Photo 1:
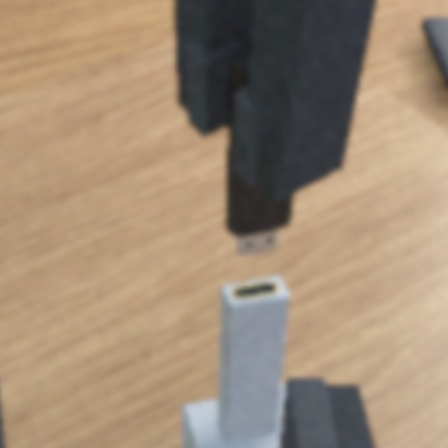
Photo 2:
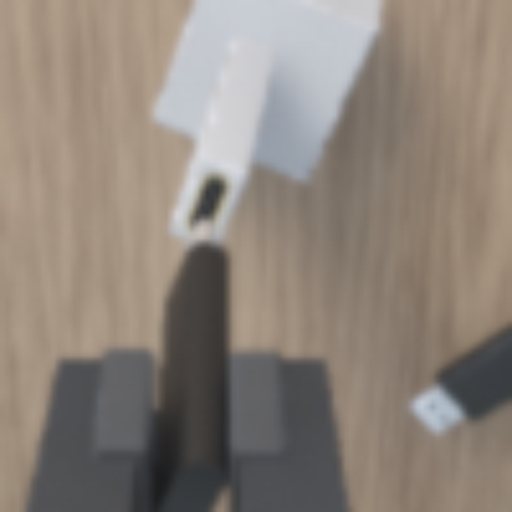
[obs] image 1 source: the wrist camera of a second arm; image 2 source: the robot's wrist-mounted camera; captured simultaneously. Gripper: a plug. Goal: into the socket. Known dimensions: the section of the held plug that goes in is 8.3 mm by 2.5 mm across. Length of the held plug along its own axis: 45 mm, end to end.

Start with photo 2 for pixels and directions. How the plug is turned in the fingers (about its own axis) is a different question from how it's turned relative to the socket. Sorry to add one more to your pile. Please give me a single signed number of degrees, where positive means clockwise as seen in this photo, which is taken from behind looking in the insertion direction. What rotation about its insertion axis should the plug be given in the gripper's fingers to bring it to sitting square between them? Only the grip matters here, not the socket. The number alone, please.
-20
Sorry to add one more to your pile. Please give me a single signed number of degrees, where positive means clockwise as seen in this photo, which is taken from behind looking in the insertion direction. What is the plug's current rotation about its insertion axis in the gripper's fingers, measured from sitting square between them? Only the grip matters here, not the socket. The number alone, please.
20
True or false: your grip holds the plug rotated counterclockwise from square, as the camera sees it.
False
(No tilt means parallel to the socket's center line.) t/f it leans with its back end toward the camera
false
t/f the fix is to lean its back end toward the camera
true
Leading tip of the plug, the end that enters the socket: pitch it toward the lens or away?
Away
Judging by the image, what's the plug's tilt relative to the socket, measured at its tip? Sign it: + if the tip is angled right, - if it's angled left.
-8°
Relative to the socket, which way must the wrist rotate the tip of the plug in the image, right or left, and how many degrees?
Right, 8 degrees
